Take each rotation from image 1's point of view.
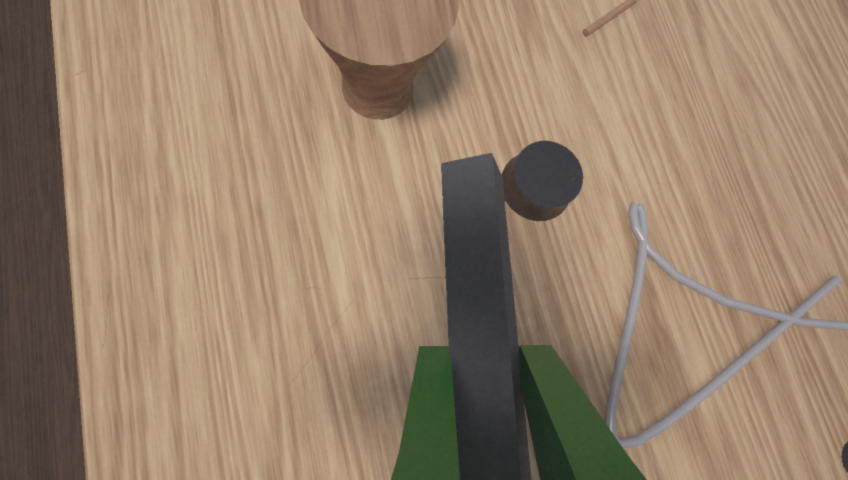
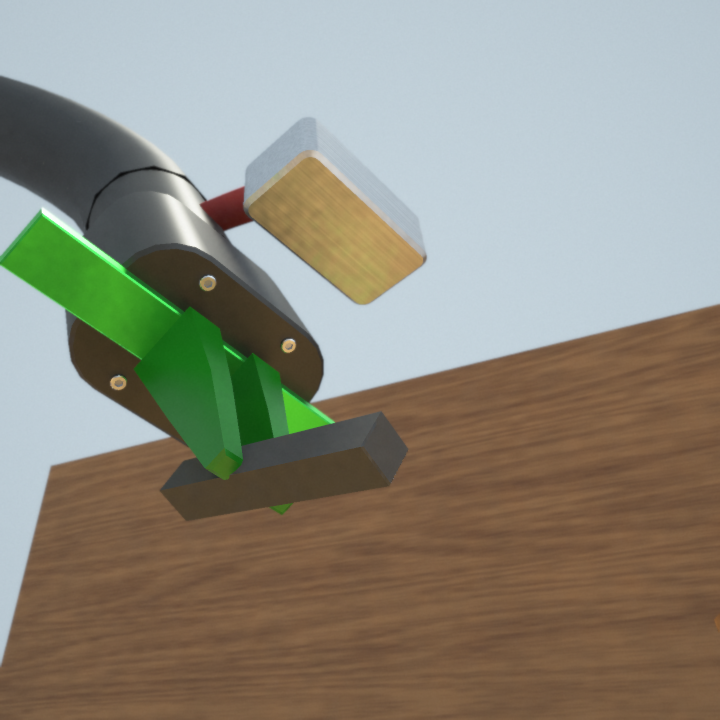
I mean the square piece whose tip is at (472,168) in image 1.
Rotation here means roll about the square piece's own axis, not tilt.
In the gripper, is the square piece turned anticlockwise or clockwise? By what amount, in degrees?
Anticlockwise, 18°
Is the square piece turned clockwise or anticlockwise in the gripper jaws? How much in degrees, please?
Anticlockwise, 18°
